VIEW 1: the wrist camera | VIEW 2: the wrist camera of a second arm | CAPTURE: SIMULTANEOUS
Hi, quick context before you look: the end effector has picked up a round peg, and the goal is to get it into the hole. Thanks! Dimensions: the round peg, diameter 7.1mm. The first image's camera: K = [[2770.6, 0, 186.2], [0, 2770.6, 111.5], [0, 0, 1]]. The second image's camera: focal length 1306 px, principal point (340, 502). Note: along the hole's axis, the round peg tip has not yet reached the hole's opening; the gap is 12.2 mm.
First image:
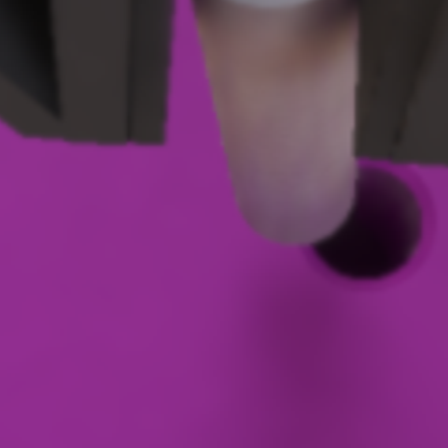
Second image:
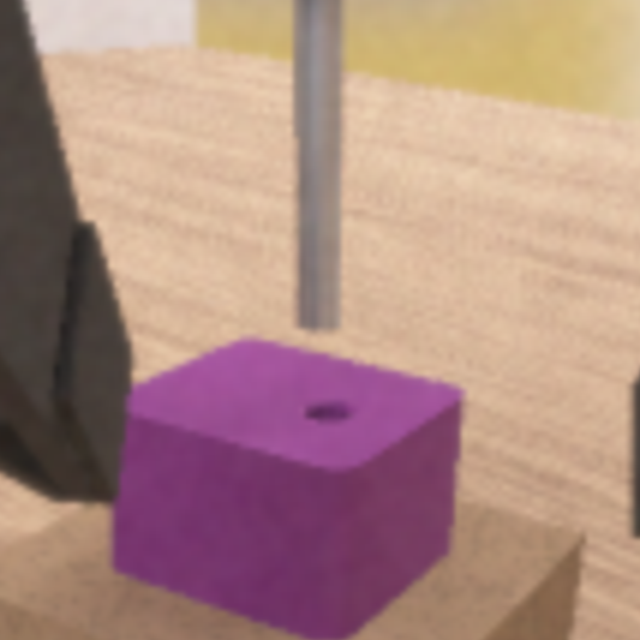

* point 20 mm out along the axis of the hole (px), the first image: (395, 166)
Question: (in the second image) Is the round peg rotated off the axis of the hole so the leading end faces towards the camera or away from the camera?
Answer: towards
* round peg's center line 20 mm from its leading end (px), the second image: (318, 195)
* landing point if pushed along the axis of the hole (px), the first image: (282, 217)
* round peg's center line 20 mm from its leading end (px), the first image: (289, 122)
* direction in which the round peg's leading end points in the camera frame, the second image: [-0.01, 0.93, 0.37]
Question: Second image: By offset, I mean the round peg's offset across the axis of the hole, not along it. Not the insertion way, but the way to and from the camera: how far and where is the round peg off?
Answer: 5 mm too far from the camera
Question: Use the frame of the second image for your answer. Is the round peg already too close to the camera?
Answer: No
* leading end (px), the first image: (294, 185)
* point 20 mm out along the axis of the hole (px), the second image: (333, 286)
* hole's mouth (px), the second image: (328, 410)
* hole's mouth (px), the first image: (365, 221)
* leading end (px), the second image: (317, 325)
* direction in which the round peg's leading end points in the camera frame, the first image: [0.05, 0.19, 0.98]
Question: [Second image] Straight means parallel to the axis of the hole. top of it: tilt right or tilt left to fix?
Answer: right
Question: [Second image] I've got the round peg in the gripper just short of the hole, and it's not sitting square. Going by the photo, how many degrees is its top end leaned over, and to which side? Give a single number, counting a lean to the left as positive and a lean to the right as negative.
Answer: 2°
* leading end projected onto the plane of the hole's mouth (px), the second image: (315, 399)
